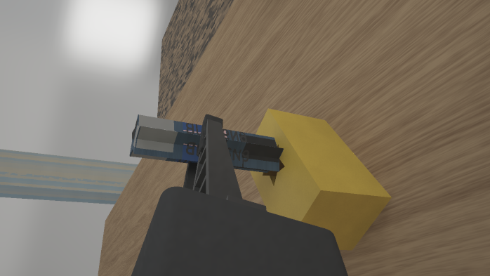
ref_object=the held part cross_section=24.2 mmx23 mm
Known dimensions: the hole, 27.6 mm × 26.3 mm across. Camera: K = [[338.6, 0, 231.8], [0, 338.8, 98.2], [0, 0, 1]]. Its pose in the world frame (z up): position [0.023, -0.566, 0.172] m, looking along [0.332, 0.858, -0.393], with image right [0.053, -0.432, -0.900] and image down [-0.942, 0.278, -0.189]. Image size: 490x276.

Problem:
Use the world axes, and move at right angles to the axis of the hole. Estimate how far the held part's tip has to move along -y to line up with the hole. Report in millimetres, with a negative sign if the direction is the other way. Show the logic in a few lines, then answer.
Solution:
Move toward the bottom of the picture ≈ 5.3 mm, along [-0.98, 0.19, 0.00]
Move to the far side ≈ 0.8 mm, along [0.19, 0.98, 0.00]
y: 5.3 × 0.19 + 0.8 × 0.98 = 1.8 mm
Answer: -1.8

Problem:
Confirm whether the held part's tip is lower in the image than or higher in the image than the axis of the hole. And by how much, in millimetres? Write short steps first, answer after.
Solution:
Tip at (273, 156), hole at (272, 164)
Gap along the axis ≈ 0.4 mm
Pushed straight in, it lands at (274, 156)
Its miss has a component of 8.1 px toward the top of the picture
Scale that way ≈ 1.53 px/mm
Offset = 8.1 / 1.53 = 5.3 mm
Answer: Higher, 5.3 mm

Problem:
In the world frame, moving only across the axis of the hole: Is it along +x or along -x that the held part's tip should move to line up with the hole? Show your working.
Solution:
Move toward the bottom of the picture ≈ 5.3 mm, along [-0.98, 0.19, 0.00]
Move to the far side ≈ 0.8 mm, along [0.19, 0.98, 0.00]
x: 5.3 × -0.98 + 0.8 × 0.19 = -5.0 mm
Answer: -x

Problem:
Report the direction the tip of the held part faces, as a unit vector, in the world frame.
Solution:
[0.00, 0.00, -1.00]

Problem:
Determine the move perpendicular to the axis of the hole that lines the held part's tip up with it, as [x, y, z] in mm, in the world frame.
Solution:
[-5.0, 1.8, 0.0]

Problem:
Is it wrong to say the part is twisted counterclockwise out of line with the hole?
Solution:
No

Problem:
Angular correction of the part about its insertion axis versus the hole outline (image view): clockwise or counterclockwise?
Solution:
clockwise

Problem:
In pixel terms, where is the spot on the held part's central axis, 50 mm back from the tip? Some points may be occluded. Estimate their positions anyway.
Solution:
(203, 146)

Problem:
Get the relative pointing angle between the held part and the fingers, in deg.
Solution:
74 deg

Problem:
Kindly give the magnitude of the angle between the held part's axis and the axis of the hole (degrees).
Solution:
0 deg
